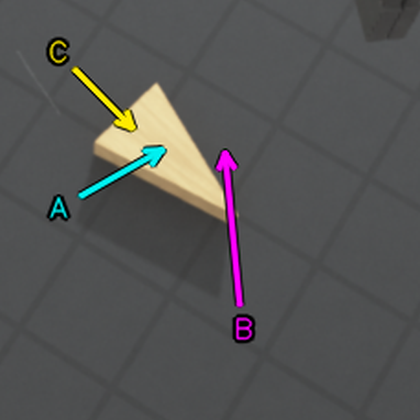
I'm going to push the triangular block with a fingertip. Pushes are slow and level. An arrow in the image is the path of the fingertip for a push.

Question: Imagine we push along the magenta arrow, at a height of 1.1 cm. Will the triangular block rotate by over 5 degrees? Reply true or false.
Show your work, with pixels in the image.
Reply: The push goes from [239, 304] to [225, 153].
In the image, it goes mostly up.
The center of mass is at [160, 151].
The push's line passes right of the center of mass.
Pushing up, right of the center of mass, turns it counterclockwise.
Answer: true
